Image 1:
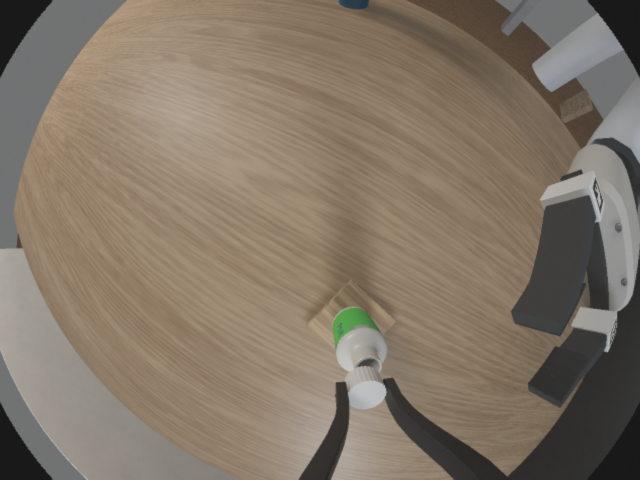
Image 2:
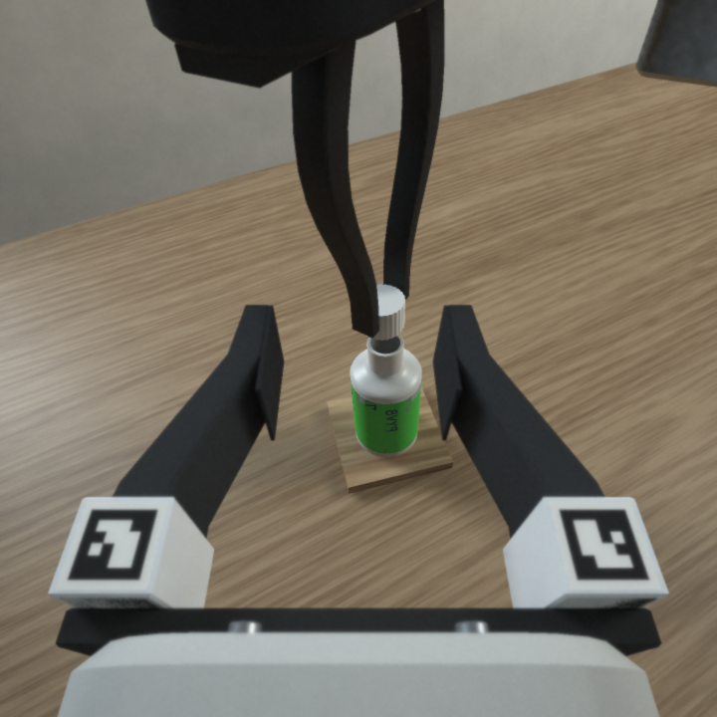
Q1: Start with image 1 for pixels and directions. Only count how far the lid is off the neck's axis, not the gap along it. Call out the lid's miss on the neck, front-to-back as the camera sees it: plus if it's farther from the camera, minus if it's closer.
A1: +3.1 mm
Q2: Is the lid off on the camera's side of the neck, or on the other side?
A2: the other side
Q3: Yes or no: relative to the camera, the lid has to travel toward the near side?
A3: Yes
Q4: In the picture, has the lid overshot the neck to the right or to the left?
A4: It has overshot to the left.
